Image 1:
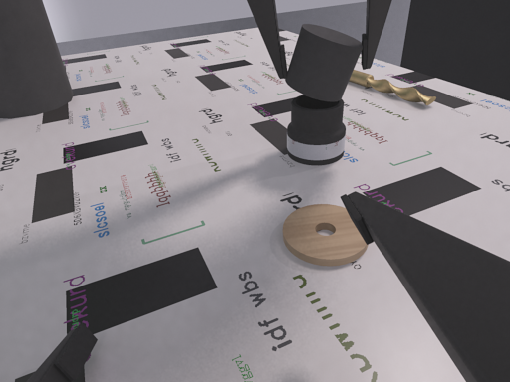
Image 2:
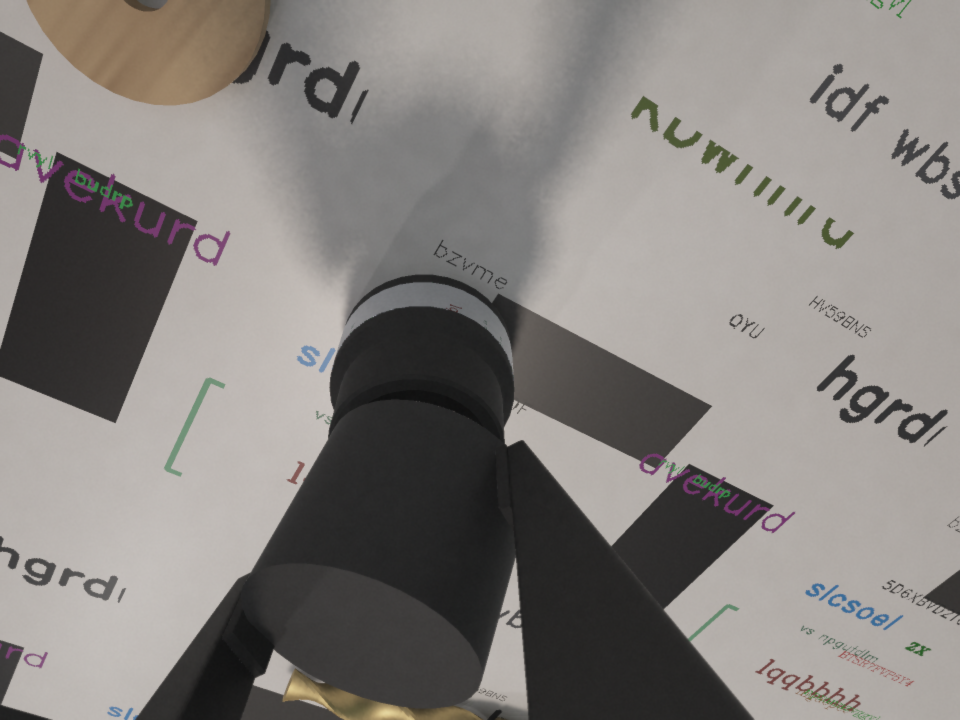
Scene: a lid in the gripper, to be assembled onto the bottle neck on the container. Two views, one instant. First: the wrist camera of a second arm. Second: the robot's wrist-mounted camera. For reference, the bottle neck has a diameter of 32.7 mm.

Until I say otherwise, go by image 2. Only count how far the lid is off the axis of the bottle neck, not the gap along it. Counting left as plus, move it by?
2.6 mm

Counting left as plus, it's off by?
-2.6 mm

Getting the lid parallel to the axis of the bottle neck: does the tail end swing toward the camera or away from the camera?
Toward

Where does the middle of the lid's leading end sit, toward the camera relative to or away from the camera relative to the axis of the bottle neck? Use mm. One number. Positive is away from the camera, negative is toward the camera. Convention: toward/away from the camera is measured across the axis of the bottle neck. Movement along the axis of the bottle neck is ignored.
-0.9

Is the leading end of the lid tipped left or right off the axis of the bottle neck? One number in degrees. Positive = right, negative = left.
15

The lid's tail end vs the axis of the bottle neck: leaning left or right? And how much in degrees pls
Left, 15 degrees
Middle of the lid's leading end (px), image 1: (313, 88)
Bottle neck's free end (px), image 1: (317, 101)
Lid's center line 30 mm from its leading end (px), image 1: (331, 38)
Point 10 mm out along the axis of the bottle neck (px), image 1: (318, 85)
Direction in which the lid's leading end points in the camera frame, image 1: [-0.25, 0.79, 0.56]
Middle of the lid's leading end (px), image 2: (428, 476)
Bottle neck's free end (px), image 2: (416, 450)
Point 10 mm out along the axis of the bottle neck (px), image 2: (412, 486)
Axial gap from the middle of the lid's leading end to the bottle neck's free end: 8.0 mm
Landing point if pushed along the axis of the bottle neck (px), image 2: (430, 447)
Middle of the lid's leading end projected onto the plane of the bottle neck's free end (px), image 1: (313, 100)
